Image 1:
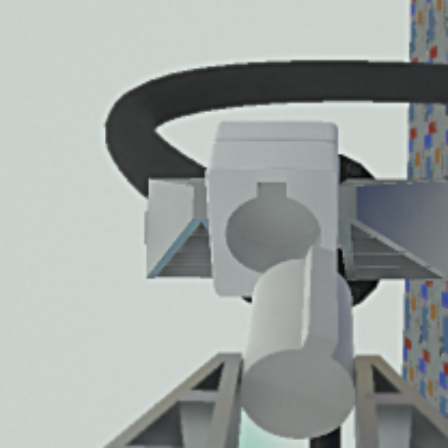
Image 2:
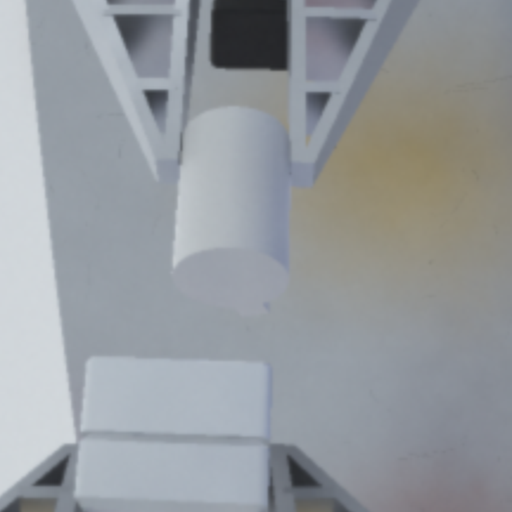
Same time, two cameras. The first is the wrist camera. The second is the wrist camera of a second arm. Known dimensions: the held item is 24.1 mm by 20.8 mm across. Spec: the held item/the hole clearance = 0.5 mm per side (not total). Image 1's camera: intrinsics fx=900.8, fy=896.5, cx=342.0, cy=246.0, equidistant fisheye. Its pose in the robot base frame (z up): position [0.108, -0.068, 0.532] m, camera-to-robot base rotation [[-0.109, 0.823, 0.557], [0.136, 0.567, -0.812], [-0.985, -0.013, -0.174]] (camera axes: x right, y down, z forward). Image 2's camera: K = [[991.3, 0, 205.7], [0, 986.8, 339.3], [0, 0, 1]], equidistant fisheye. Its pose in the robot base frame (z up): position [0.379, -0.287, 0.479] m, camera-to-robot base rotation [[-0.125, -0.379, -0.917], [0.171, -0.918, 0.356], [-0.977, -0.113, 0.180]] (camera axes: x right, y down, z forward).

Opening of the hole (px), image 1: (273, 236)
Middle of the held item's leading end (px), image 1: (302, 302)
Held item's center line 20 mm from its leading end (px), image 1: (299, 358)
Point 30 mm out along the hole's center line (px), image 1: (265, 320)
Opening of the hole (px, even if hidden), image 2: (184, 395)
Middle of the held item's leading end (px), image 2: (230, 279)
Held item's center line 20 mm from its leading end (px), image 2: (234, 188)
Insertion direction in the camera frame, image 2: [-0.05, 0.93, -0.37]
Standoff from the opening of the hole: 21 mm
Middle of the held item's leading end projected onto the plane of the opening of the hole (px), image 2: (225, 392)
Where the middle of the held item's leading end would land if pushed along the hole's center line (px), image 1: (304, 244)
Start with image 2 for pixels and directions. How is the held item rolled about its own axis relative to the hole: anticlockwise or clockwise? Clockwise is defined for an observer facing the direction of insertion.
Clockwise
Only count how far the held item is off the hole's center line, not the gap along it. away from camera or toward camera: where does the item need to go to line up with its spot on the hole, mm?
away from camera, 3 mm
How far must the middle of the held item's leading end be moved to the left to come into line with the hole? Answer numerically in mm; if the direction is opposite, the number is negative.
7
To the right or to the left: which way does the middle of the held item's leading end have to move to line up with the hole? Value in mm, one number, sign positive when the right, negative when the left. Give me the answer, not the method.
-7
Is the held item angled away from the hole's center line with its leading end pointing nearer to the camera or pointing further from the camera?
Nearer
